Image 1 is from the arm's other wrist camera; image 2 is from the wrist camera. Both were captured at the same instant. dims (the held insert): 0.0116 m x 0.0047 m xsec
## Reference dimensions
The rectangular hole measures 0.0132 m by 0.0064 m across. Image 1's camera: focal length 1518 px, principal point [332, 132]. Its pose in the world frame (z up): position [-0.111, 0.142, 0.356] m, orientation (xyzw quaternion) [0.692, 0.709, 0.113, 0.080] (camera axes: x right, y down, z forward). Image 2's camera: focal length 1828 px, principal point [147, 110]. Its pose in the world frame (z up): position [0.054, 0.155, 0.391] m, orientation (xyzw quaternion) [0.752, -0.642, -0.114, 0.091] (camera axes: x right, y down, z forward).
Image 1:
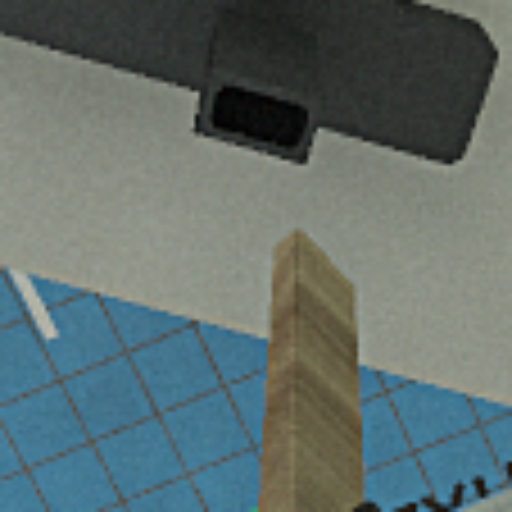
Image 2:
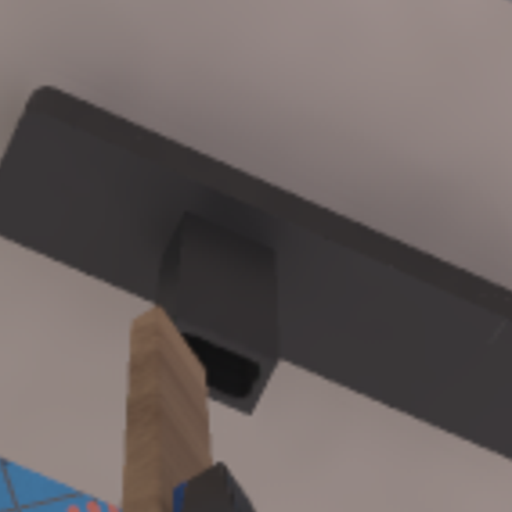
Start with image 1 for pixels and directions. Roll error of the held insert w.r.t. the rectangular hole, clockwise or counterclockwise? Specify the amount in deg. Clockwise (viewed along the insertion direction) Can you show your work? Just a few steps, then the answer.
Across its tip, its midline runs from [300, 280] to [329, 258]
Matched to the rectangular hole, that would run from [309, 285] to [320, 253]
So it's rolled about 32° clockwise
Final answer: 32° clockwise
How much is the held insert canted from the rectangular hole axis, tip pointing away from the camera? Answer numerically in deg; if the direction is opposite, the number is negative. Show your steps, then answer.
Tip at [314, 269]
50 mm back along its center line: [313, 508]
If it were straight, that would be at [332, 458]
The difference has a component of 50.6 px farther from the camera
At about 9.45 px/mm, that's 50.6 / 9.45 = 5.4 mm
Its back end leans asin(5.4 / 50) = 6° that way, so its tip points closer to the camera
Final answer: -6
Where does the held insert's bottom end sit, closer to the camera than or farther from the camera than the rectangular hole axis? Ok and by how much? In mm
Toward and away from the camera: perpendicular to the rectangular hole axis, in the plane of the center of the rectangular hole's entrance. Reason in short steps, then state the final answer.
Image 1: tip at [314, 269], rectangular hole at [259, 117]
Image 2: tip at [168, 349], rectangular hole at [212, 366]
Let g be the gap along the axis, d the offset away from image 1's camera, and s the offset to the right in image 1
s ≈ 6.4 mm
In image 1 it looks 19.1 mm out along the axis: 0.26 g + 0.96 d - 0.06 s = 19.1
In image 2 it looks -1.9 mm out along the axis: 0.41 g - 0.91 d - 0.04 s = -1.9
Solving: g = 25.6 mm, d = 13.4 mm
Final answer: 13.4 mm farther
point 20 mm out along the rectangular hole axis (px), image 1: [259, 159]
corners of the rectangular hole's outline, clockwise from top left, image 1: [220, 83], [310, 109], [297, 151], [208, 125]
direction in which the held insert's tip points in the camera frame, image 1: [-0.01, -0.37, 0.93]
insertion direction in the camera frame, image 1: [-0.04, -0.27, 0.96]
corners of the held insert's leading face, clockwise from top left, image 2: [127, 323], [158, 303], [208, 375], [177, 394]
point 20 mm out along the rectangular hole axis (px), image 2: [209, 429]
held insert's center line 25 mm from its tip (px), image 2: [169, 416]
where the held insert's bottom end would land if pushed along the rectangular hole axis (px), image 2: [176, 277]
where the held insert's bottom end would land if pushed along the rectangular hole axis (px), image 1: [309, 206]
